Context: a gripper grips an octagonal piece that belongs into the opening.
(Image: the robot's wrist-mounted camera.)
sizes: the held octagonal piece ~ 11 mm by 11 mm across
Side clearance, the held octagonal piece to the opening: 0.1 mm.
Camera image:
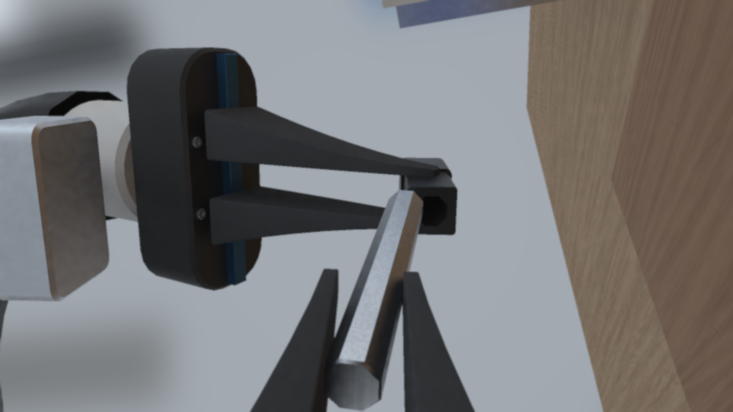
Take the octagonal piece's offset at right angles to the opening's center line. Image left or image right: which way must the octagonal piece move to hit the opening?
Image right

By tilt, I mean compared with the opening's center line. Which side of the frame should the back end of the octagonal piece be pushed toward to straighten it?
Right

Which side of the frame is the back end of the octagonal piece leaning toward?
Left

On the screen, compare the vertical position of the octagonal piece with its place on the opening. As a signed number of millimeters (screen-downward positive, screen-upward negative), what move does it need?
+6.6 mm

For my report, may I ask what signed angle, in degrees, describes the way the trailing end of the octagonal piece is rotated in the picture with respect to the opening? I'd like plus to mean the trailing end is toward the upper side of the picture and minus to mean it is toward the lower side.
-9°

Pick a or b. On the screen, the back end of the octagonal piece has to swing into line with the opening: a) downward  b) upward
b

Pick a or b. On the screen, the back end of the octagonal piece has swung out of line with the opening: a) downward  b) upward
a
